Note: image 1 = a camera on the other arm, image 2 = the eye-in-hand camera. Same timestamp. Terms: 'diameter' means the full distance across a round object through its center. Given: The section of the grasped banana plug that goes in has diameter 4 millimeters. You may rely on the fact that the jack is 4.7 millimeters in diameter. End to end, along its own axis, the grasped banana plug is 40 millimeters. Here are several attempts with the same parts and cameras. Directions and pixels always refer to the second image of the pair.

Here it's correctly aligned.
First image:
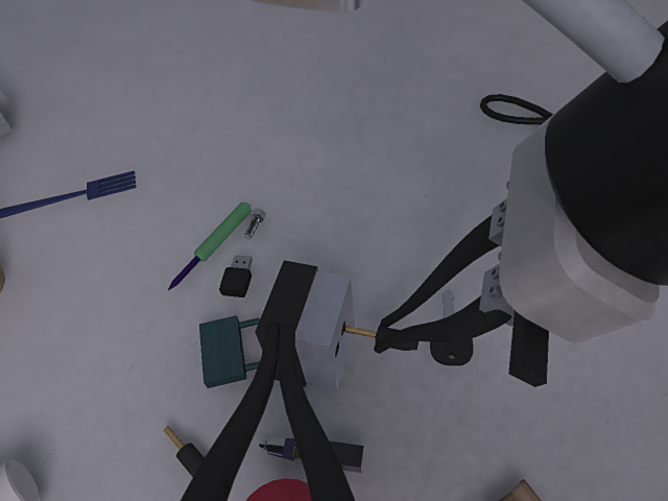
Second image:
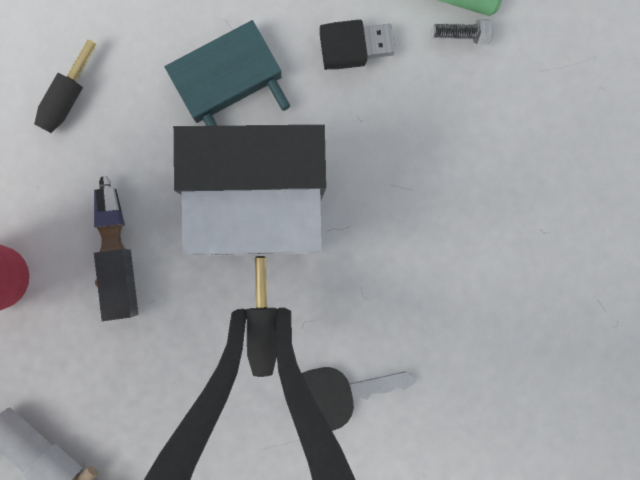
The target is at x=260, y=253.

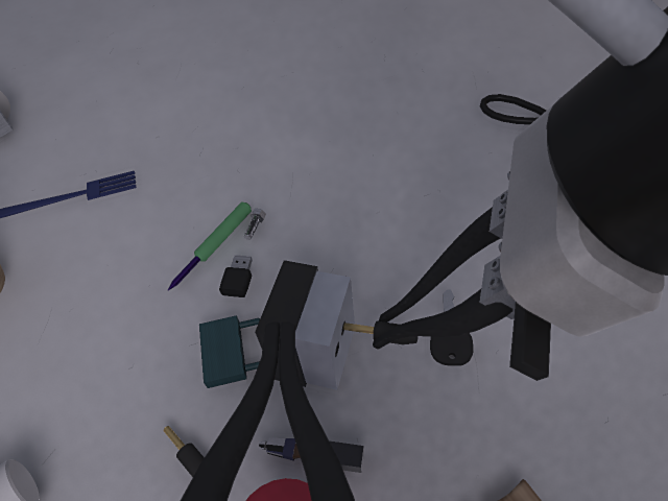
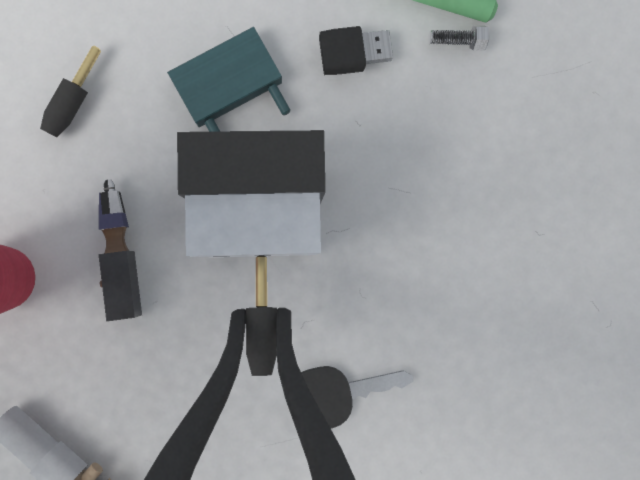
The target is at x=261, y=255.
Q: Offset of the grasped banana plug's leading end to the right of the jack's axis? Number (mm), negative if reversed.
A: 0
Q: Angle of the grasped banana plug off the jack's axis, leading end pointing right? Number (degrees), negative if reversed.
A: 1
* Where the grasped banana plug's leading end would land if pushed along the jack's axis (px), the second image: x=261, y=255

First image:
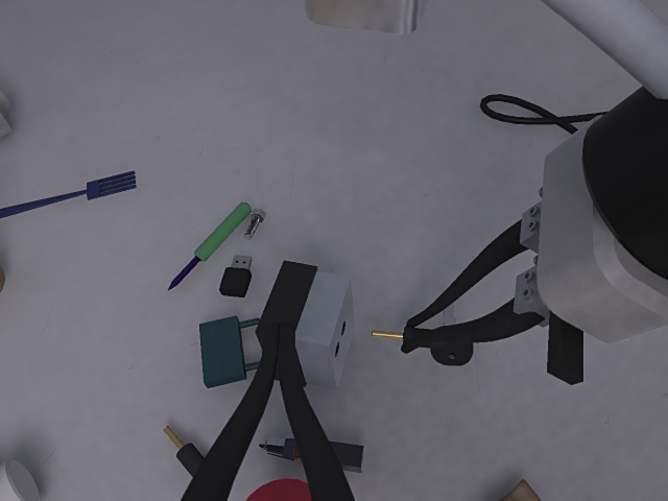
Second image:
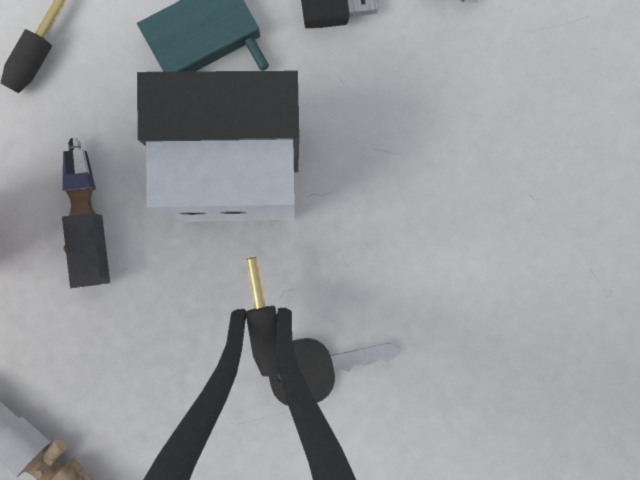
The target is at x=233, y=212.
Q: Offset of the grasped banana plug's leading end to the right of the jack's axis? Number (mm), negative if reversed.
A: 6
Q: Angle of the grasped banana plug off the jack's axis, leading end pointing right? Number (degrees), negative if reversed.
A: -9
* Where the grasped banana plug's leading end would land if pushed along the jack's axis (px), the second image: x=250, y=214

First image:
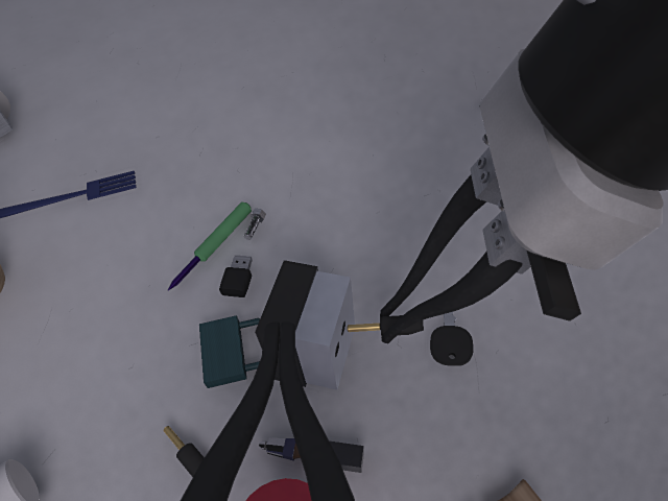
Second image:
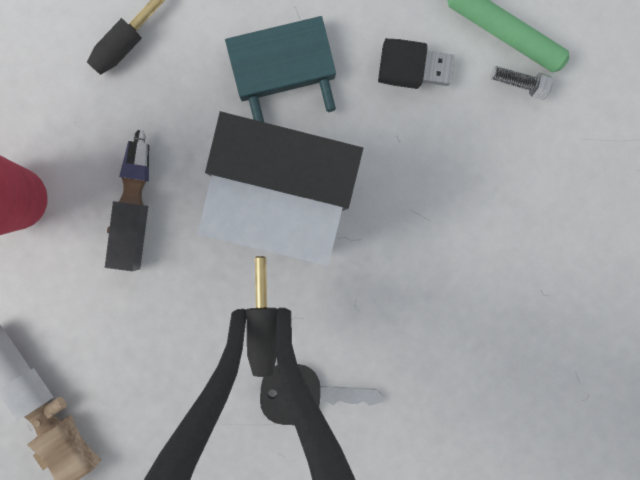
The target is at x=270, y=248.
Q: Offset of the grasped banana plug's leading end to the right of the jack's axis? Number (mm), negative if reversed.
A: -3
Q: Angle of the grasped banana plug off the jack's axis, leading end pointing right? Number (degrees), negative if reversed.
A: -15
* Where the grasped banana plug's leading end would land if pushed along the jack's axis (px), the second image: x=262, y=247
